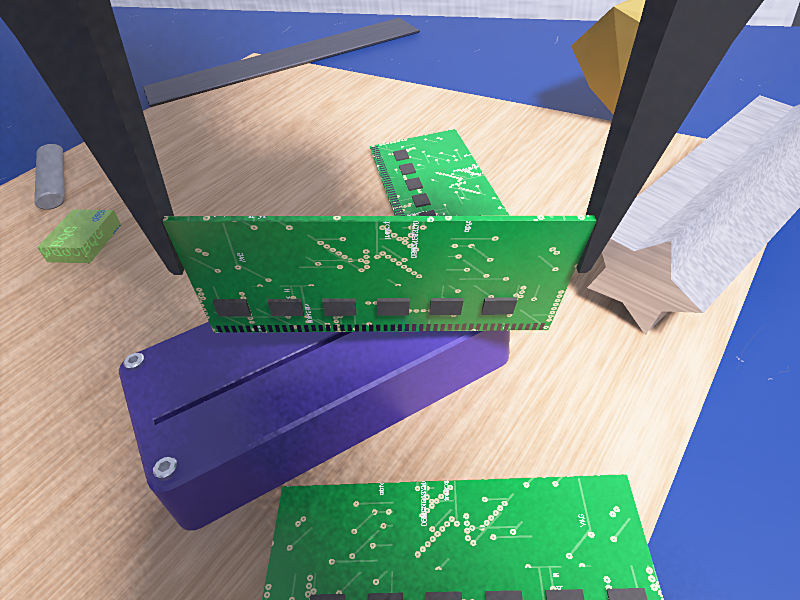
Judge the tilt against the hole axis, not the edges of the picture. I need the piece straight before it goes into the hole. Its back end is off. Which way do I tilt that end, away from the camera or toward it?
Away from the camera.
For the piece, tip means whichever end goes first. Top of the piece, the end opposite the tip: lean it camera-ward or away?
Away
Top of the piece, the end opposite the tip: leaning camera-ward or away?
Camera-ward
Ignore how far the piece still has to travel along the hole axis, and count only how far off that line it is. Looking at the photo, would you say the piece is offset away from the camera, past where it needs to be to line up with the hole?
No
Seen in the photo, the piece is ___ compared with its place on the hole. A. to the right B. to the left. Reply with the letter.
A
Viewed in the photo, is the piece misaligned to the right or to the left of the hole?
Right
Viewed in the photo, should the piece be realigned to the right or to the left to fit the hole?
Left
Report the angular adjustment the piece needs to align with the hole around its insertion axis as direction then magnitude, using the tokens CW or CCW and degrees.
CCW 29
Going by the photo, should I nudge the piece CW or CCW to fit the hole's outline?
Nudge it 29° CCW.
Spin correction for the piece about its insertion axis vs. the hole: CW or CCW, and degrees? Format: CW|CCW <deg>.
CCW 29
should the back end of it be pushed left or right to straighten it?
left
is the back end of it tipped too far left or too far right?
right
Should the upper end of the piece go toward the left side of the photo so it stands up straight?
Yes
